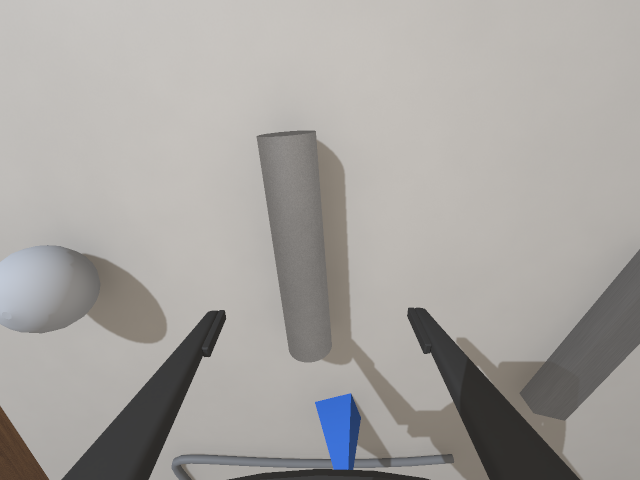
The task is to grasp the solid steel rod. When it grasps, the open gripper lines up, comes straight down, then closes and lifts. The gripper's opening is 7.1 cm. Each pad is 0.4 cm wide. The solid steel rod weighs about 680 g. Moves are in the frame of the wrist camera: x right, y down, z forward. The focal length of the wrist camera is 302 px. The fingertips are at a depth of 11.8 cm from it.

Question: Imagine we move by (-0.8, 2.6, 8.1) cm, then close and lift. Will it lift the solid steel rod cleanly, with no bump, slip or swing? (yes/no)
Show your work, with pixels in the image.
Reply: Open fingertips: (252, 324) and (359, 322)
Their height above the table: 1.0 cm
Way in: clear.
The fingers overlap it by 1.9 cm from their tips.
Width at the pads: 2.9 cm
Once gripped, the pads press on it head-on.
Weight: about 680 g
Center of mass: (300, 256), 5.2 cm horizontally from the middle of where it's gripped
That's more twist than the pads can resist.
Answer: no
